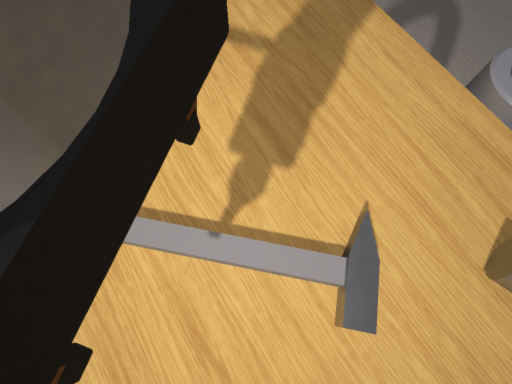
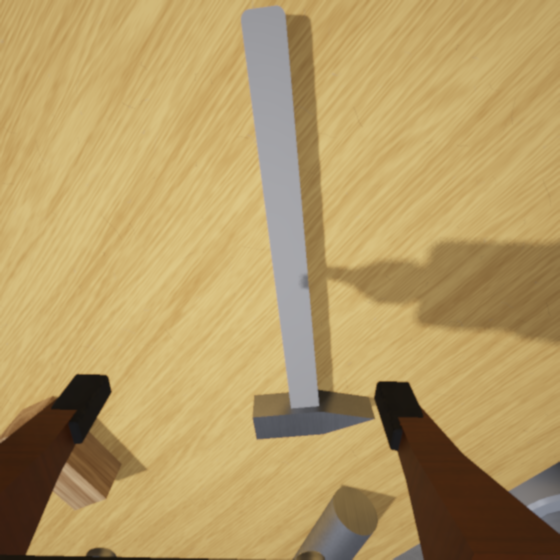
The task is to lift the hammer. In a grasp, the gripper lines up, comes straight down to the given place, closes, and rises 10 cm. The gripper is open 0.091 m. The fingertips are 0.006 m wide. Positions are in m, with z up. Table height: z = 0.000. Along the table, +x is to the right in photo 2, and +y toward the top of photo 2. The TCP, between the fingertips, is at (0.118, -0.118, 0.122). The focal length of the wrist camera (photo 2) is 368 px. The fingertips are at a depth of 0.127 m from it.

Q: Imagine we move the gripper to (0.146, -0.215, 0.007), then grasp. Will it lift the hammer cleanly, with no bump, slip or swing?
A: Yes
